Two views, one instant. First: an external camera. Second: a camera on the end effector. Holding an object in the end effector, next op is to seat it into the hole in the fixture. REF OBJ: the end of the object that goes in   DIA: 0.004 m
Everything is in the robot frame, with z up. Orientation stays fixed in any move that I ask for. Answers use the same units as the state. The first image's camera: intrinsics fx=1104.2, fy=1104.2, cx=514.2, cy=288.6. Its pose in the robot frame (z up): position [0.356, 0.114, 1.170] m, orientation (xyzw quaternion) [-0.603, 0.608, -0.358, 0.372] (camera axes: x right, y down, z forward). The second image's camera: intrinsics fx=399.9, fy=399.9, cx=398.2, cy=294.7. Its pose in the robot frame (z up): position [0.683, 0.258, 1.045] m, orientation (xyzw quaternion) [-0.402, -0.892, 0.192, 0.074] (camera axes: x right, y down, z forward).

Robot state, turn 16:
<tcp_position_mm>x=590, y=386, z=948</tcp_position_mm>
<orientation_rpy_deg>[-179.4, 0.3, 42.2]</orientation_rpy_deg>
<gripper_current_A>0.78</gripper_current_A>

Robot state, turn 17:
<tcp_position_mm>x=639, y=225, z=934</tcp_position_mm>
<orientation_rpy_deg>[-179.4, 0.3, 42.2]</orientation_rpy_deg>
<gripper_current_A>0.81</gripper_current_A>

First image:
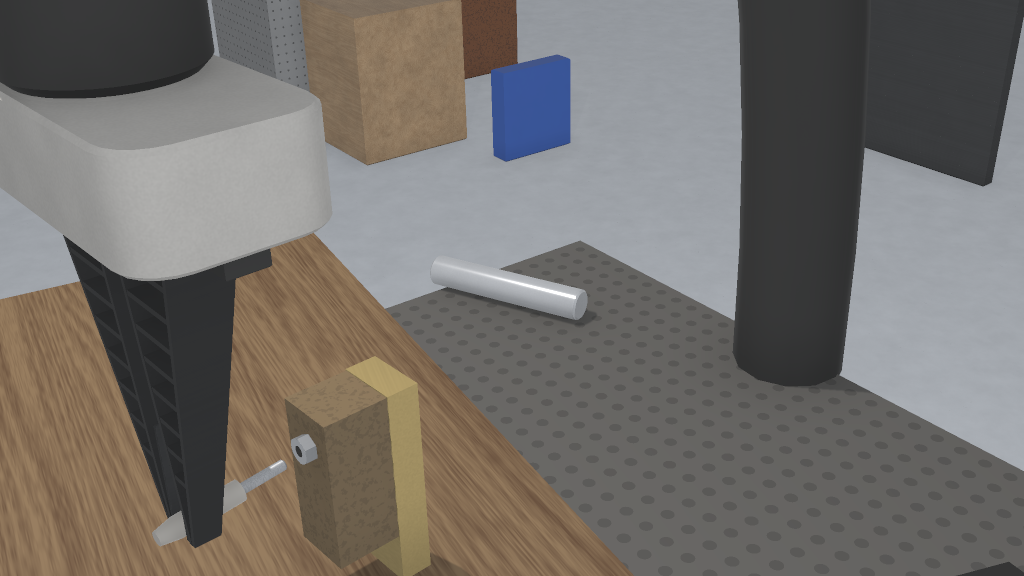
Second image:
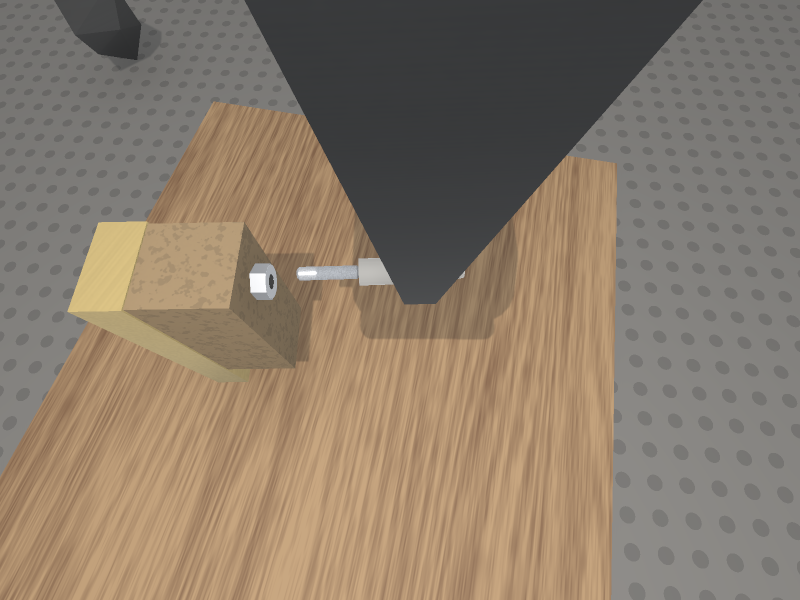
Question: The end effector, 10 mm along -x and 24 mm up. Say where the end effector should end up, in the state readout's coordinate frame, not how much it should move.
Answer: x=629, y=225, z=958
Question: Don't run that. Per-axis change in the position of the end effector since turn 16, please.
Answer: x=49, y=-161, z=-14
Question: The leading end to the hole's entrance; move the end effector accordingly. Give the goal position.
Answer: x=646, y=221, z=934
